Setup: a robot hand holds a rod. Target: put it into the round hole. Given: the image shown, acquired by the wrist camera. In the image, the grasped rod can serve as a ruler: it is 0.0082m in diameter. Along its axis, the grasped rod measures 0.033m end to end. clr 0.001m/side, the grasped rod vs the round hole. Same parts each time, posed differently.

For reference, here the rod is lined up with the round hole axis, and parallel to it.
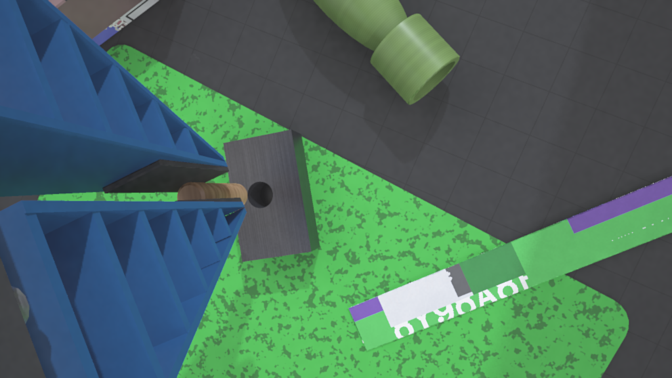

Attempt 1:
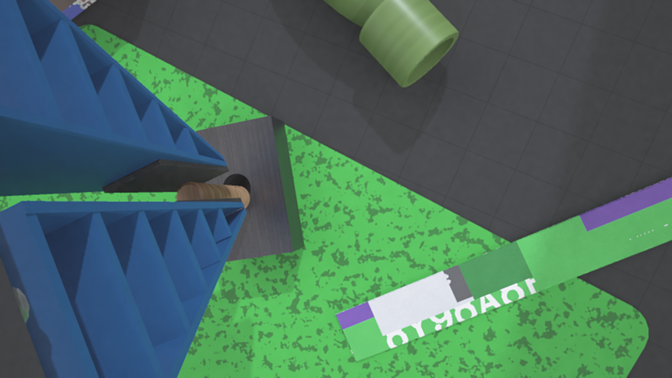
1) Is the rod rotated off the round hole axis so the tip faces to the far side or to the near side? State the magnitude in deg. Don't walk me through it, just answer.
Near side, 2 deg
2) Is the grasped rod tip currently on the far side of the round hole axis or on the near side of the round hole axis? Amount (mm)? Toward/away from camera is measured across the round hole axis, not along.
Near side, 2.5 mm
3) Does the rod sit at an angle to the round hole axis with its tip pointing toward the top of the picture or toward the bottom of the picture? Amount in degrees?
Down, 2 deg
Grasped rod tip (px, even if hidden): [239, 198]
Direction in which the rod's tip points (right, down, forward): [0.22, 0.03, 0.98]
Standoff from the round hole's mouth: 4.0 mm

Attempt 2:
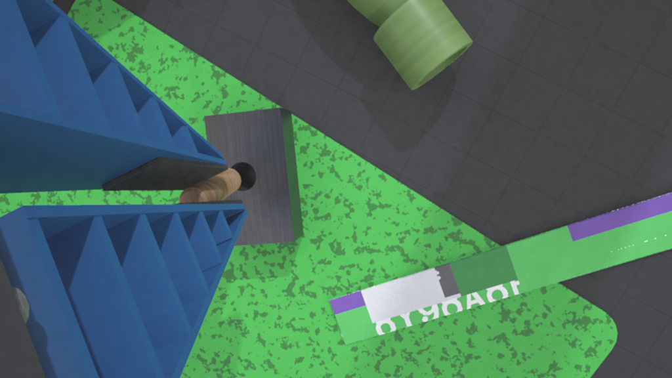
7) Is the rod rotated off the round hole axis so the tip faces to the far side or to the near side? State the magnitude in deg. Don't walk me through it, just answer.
Far side, 2 deg
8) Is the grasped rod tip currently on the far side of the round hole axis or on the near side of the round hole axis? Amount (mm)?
Far side, 1.5 mm
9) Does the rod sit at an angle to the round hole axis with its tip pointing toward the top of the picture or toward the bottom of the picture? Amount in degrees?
Up, 8 deg
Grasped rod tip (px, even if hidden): [229, 179]
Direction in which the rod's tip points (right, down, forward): [0.09, -0.21, 0.97]
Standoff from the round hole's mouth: 8.2 mm

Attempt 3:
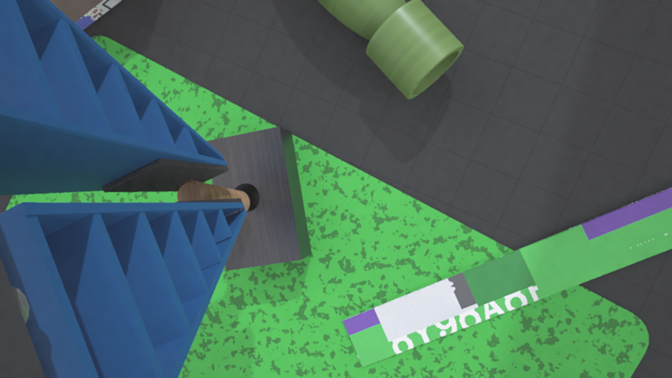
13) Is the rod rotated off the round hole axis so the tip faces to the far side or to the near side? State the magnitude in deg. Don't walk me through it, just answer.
Near side, 2 deg
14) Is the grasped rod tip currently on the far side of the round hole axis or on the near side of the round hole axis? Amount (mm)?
Near side, 0.7 mm
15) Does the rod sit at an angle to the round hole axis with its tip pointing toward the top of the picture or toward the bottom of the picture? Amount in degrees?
Down, 6 deg
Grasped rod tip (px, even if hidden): [239, 203]
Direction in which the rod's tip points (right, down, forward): [0.21, 0.10, 0.97]
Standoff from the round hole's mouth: 8.1 mm

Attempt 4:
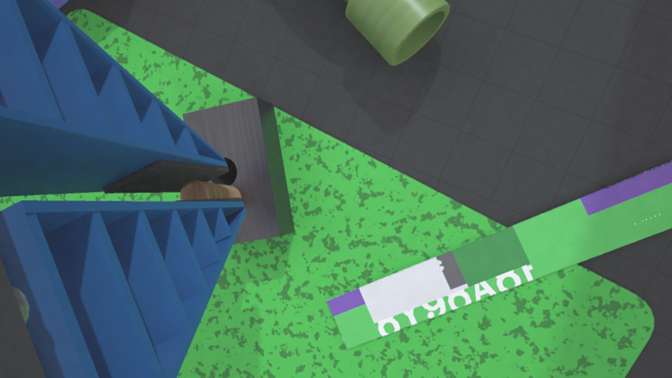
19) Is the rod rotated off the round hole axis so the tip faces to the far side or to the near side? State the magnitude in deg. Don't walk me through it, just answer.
Far side, 9 deg
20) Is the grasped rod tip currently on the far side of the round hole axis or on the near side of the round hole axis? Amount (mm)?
Near side, 2.4 mm
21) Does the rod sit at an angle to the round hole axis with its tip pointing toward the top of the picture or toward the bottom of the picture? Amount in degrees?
Down, 3 deg
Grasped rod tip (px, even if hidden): [229, 198]
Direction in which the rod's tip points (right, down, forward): [0.07, 0.04, 1.00]
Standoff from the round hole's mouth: 0.7 mm

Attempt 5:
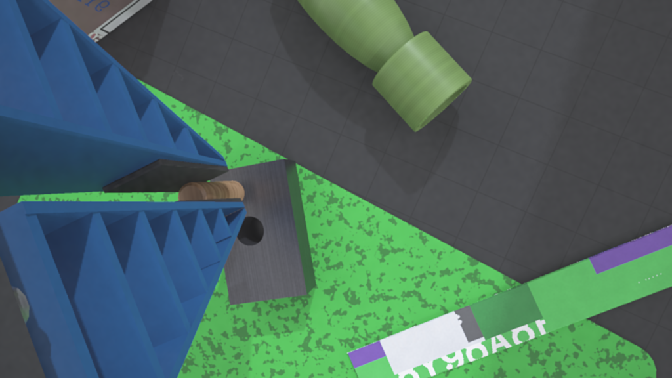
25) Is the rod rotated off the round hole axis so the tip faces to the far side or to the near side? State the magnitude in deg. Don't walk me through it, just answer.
Far side, 2 deg
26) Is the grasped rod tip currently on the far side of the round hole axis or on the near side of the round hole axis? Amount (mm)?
Far side, 1.6 mm
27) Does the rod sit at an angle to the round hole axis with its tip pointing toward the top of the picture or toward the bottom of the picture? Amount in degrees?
Up, 1 deg
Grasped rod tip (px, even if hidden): [233, 193]
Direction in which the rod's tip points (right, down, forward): [0.13, -0.03, 0.99]
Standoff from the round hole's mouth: 5.3 mm
